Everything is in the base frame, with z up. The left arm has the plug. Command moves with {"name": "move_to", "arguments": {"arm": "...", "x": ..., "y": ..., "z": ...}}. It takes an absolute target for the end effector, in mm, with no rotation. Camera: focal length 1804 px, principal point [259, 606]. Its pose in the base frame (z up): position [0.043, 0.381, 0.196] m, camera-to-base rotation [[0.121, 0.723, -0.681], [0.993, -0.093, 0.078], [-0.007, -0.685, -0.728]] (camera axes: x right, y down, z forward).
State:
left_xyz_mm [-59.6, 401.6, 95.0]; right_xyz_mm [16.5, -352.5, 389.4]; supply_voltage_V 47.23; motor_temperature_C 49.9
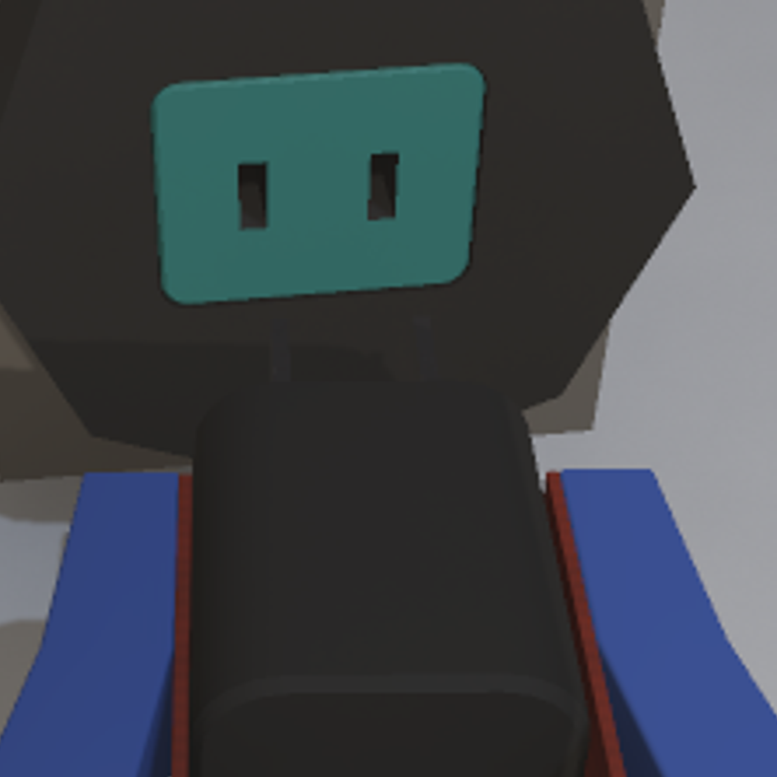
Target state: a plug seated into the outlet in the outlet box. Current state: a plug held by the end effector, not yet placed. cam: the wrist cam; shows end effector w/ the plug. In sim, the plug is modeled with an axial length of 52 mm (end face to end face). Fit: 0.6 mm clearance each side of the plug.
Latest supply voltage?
47.23 V

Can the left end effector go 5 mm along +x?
{"name": "move_to", "arguments": {"arm": "left", "x": -54.6, "y": 401.6, "z": 95.0}}

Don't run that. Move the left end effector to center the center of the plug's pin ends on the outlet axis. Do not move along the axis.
{"name": "move_to", "arguments": {"arm": "left", "x": -59.6, "y": 401.5, "z": 98.5}}
